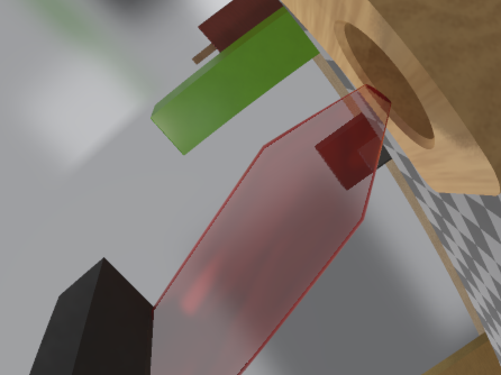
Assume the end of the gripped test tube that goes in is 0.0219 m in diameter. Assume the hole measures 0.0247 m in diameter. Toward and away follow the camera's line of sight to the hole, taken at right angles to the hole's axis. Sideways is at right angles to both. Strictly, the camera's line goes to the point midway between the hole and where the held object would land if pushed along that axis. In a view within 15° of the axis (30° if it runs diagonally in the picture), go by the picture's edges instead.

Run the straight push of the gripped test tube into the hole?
Not yet. Tilt the gripped test tube's rear end 18° toward the top of the picture and 4° toward the viewer, pivoting on its tip. Then guide it straight in.

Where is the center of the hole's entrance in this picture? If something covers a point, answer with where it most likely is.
(383, 84)

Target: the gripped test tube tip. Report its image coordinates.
(378, 93)

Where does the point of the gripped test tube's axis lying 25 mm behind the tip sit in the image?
(296, 205)

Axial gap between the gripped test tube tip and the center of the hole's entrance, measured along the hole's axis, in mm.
1.9 mm

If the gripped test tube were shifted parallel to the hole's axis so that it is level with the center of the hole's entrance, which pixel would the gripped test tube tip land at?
(386, 87)

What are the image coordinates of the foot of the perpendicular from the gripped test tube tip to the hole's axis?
(375, 90)
